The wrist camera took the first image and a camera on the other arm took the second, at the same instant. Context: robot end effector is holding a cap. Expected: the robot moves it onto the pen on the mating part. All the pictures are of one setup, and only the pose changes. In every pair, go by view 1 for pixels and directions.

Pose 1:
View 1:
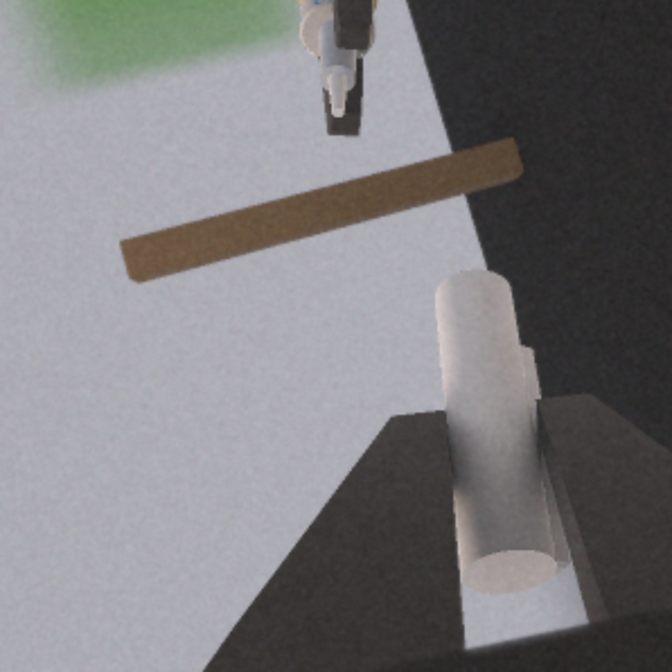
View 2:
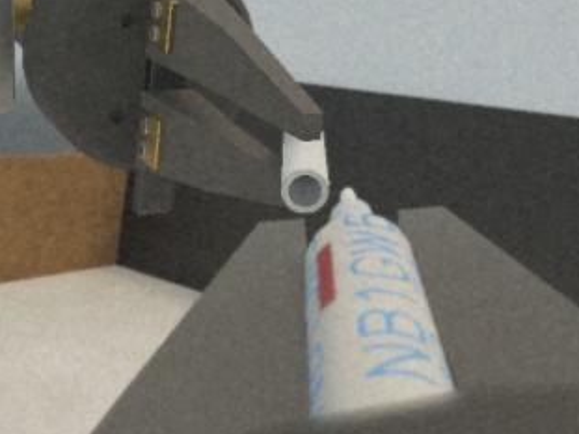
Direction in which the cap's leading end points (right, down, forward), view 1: [-0.12, -0.71, 0.70]

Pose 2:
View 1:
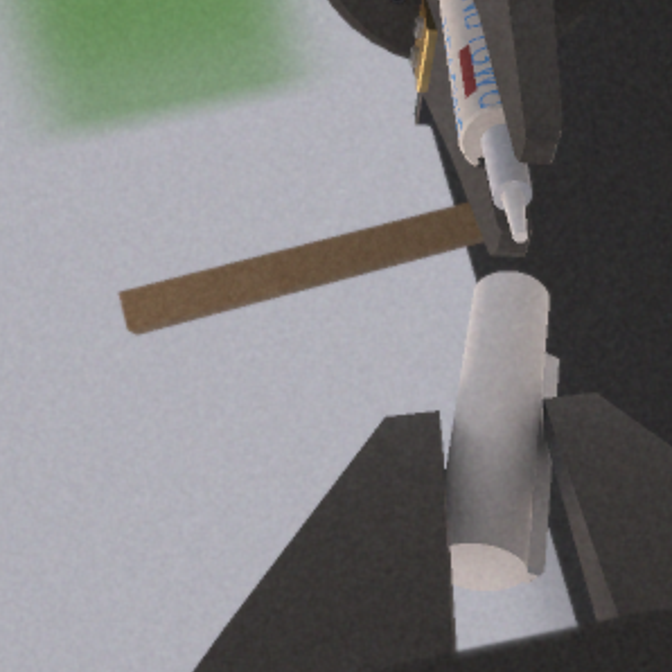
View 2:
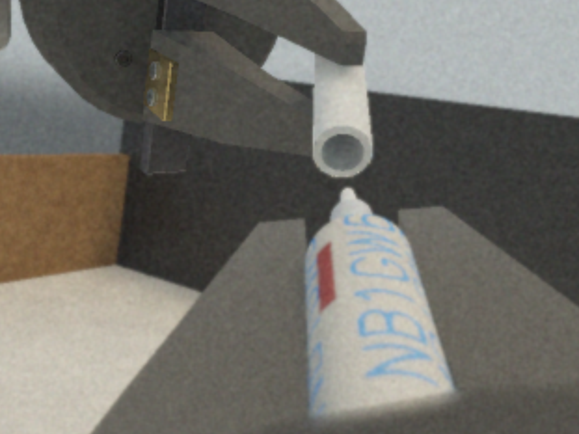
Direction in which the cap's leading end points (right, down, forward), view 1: [0.09, -0.68, 0.73]

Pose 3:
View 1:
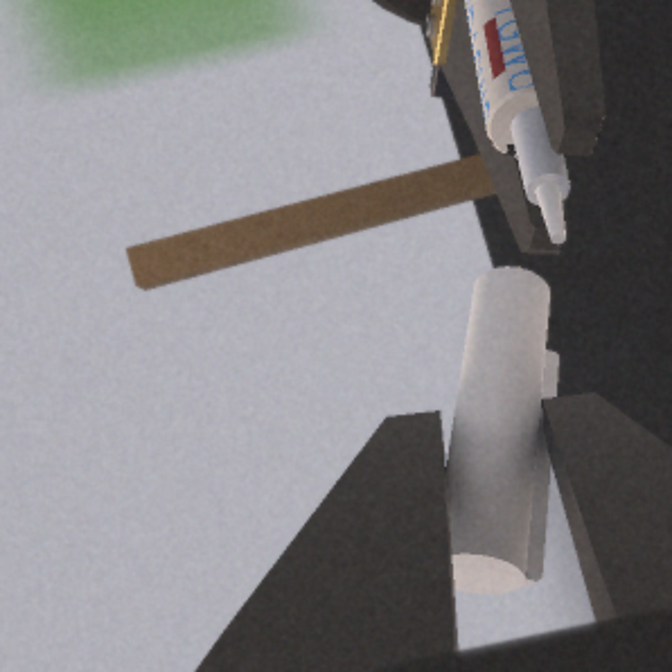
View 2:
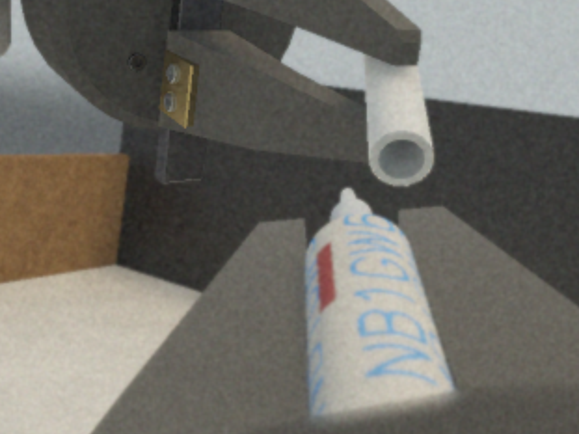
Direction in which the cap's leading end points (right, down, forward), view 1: [0.10, -0.73, 0.67]
